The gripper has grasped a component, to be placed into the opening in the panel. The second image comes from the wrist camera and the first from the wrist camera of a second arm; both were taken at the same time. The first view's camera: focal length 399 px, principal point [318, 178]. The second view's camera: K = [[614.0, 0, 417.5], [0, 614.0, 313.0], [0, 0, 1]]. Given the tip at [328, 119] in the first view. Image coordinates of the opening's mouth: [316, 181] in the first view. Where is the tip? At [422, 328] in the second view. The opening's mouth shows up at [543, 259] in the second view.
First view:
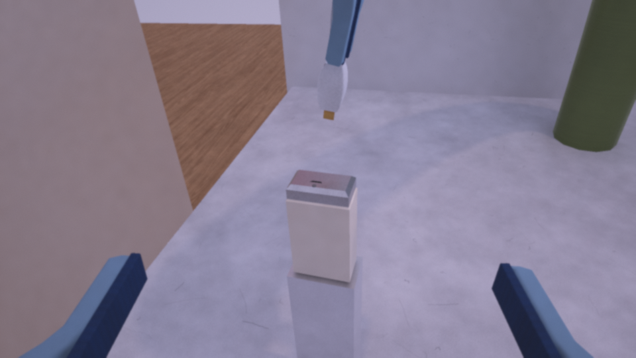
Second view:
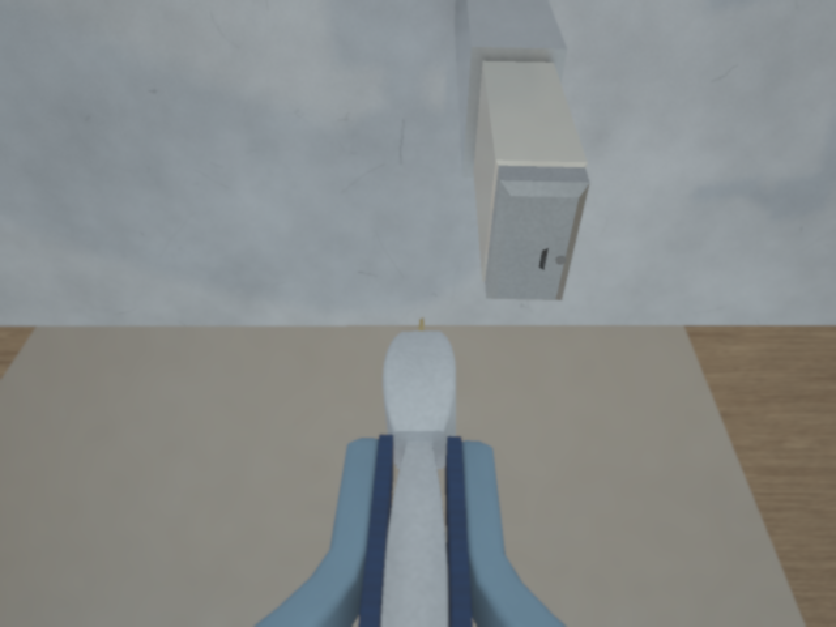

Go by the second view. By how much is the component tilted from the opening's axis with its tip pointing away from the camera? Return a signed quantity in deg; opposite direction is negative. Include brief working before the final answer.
If it were straight, the component would be seen about 45° from end-on
It's seen about 37° from end-on
Its rear end leans 45 - 37 = 8° towards the camera, so its tip points away from the camera
Final answer: +8

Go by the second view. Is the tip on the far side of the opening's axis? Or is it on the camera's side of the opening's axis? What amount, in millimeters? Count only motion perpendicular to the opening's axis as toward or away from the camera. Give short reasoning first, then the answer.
The second view: tip at [422, 328], opening at [543, 259]
The first view: tip at [328, 119], opening at [316, 181]
Let g be the gap along the axis, d the offset away from the second view's camera, and s the offset to the right in the second view
s ≈ -23.3 mm
In the second view it looks 7.6 mm out along the axis: 0.64 g + 0.76 d + 0.11 s = 7.6
In the first view it looks 7.5 mm across the axis (right is positive): -0.99 d - 0.16 s = 7.5
Solving: g = 20.4 mm, d = -3.8 mm
Final answer: Camera's side, 3.8 mm

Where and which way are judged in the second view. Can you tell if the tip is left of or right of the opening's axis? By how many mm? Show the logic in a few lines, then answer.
Tip at [422, 328], opening at [543, 259]
Gap along the axis ≈ 20.3 mm
Pushed straight in, it lands at [424, 255]
Its miss has a component of 118.6 px left
Scale that way ≈ 5.08 px/mm
Offset = 118.6 / 5.08 = 23.3 mm
Final answer: Left, 23.3 mm

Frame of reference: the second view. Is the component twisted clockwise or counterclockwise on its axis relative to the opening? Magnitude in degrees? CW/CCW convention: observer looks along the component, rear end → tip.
Counterclockwise, 3°

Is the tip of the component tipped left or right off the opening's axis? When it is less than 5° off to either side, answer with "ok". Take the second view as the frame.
ok

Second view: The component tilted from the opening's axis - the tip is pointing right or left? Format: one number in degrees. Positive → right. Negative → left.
-1
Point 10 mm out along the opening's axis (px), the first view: [315, 163]
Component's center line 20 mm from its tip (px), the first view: [333, 79]
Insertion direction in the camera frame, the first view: [0.05, 0.83, 0.56]
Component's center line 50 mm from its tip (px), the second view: [416, 607]
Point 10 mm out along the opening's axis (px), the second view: [549, 293]
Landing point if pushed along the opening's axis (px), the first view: [329, 155]
